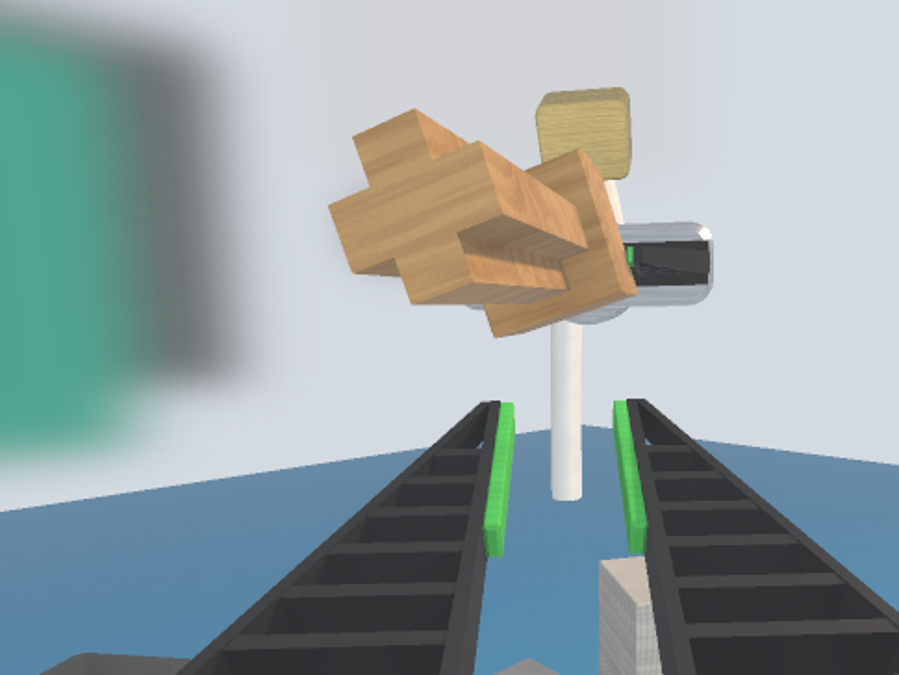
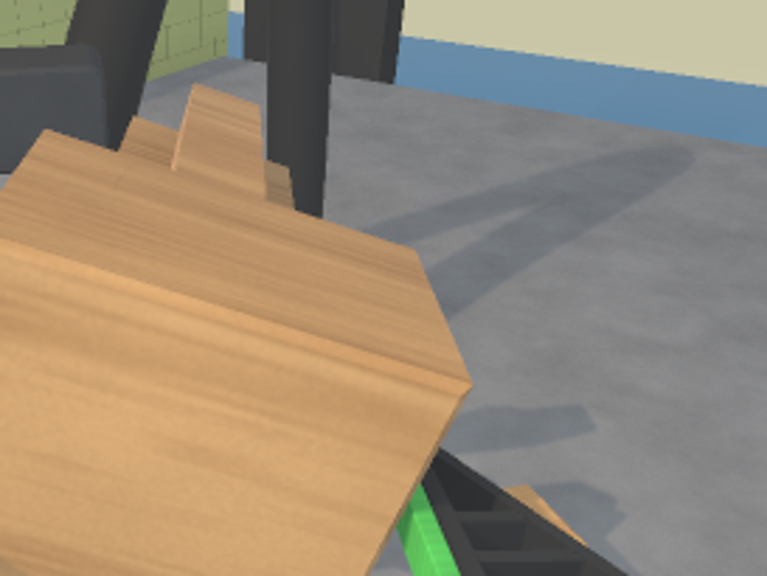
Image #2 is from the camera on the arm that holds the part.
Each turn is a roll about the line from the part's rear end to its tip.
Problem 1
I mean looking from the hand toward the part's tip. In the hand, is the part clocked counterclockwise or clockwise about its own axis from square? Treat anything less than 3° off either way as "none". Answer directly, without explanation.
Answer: Clockwise
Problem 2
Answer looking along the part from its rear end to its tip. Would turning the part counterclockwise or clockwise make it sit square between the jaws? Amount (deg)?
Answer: 17° counterclockwise
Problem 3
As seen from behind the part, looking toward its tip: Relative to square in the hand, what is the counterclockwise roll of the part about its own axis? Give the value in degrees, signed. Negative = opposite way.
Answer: -17
